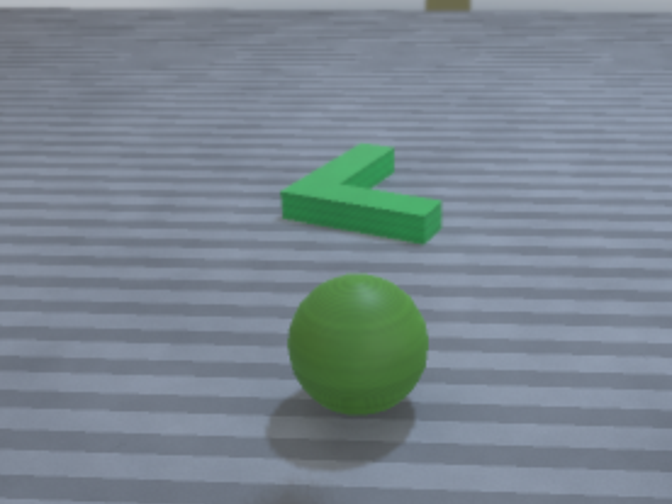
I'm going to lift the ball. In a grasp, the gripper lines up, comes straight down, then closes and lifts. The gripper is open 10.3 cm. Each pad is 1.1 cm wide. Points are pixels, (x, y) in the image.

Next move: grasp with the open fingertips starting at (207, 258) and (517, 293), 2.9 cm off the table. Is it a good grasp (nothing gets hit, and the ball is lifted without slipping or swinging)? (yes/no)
no
